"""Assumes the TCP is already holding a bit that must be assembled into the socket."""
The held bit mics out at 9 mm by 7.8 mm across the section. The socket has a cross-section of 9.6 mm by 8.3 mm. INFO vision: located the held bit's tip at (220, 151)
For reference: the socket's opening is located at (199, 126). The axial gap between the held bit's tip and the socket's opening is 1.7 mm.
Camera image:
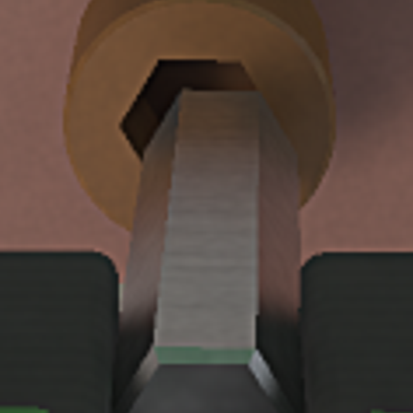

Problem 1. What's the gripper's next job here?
Swing the bit's back end 2 degrees farther from the camera, pivoting on its tip. Move the bit 1.3 mm left and 0.9 mm closer to the camera. Then slide it straight in.
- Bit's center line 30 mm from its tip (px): (208, 359)
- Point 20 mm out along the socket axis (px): (195, 262)
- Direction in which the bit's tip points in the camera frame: [0.07, -0.23, 0.97]
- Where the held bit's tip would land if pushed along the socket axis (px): (220, 140)
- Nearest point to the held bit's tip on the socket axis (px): (199, 136)
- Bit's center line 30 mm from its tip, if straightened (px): (220, 380)
